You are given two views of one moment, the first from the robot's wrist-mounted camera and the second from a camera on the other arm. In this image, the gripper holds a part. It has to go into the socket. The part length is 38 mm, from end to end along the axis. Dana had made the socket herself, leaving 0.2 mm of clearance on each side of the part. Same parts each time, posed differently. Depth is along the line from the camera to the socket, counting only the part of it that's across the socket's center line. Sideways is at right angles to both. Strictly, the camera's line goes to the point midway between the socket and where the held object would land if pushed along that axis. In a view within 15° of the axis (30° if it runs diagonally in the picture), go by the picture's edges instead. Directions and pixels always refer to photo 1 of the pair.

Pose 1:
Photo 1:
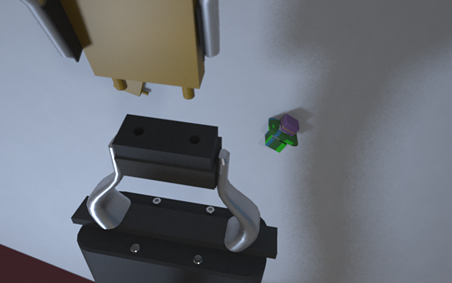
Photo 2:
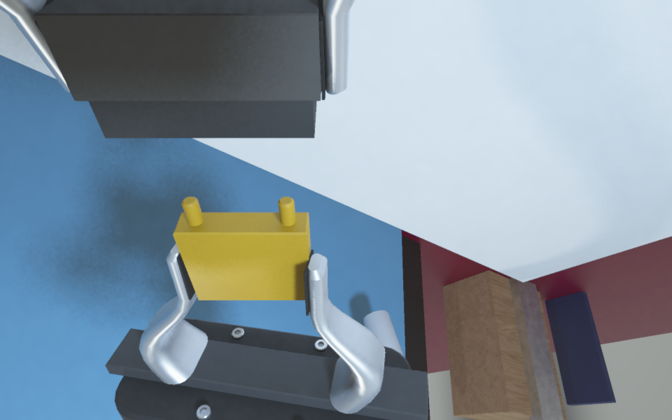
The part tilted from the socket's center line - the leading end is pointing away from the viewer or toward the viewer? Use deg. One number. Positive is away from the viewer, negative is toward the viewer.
0
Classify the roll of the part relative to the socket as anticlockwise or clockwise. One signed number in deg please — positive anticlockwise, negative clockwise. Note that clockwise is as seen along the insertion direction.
0
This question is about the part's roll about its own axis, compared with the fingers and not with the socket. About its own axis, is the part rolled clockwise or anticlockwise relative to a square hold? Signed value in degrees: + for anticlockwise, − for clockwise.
-9
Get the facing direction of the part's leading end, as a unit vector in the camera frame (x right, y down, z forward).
[-0.01, 0.59, 0.81]

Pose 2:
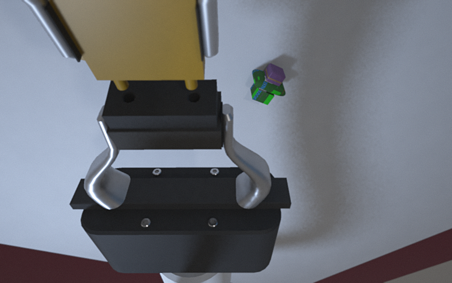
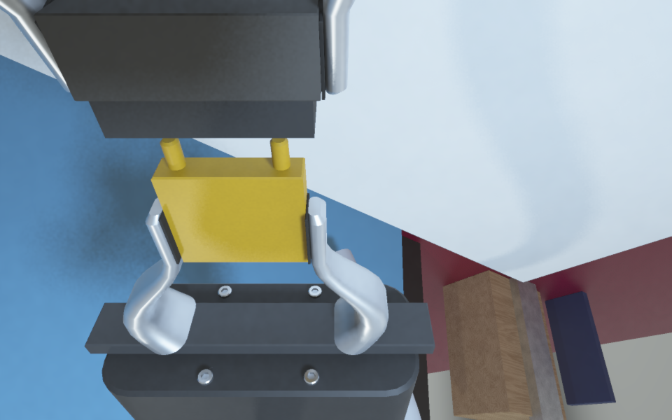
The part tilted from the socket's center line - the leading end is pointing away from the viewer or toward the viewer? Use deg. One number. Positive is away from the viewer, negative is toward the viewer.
0
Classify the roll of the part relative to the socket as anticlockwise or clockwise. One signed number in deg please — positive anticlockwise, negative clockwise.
0
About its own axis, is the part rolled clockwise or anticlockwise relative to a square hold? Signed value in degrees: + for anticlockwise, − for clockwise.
0
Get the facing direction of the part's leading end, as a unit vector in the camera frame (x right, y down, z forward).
[0.01, 0.48, 0.88]

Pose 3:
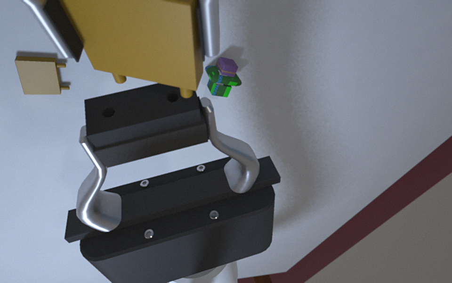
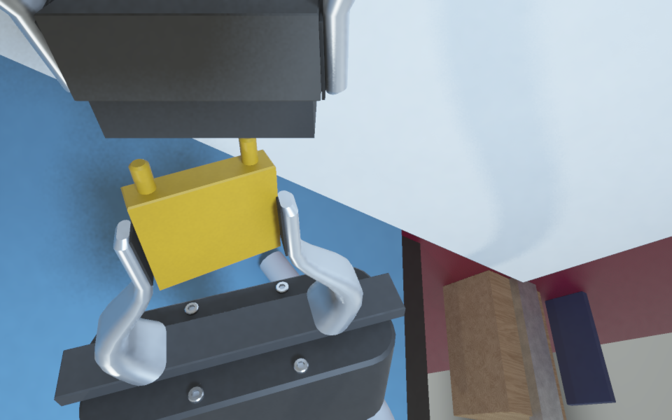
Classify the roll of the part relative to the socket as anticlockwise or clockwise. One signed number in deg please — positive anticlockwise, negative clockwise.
-29
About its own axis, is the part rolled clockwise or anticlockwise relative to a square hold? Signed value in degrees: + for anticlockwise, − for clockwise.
-13
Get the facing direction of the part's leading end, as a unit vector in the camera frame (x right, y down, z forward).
[-0.04, 0.50, 0.87]

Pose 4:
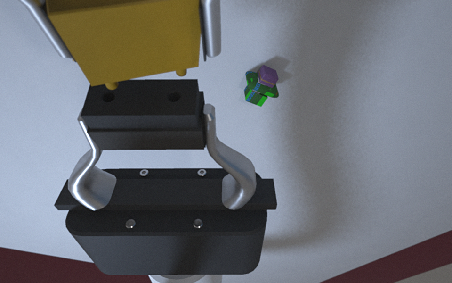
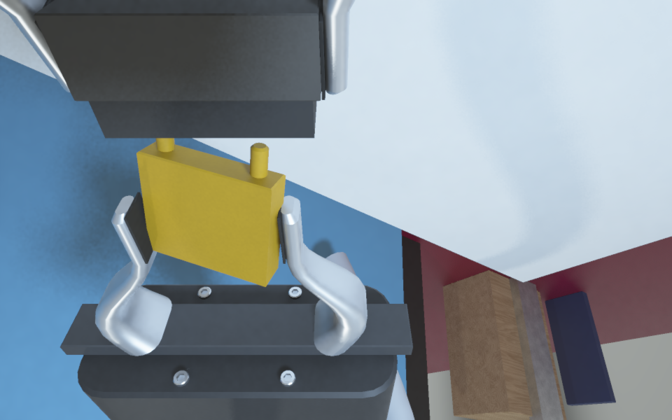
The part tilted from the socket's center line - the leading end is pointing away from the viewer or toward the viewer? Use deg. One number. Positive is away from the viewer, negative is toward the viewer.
12
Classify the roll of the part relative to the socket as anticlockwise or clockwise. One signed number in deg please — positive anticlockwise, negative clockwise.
17
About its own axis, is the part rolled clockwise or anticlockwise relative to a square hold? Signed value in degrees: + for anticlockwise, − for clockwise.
17
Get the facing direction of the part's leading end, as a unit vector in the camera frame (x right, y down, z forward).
[-0.13, 0.33, 0.94]
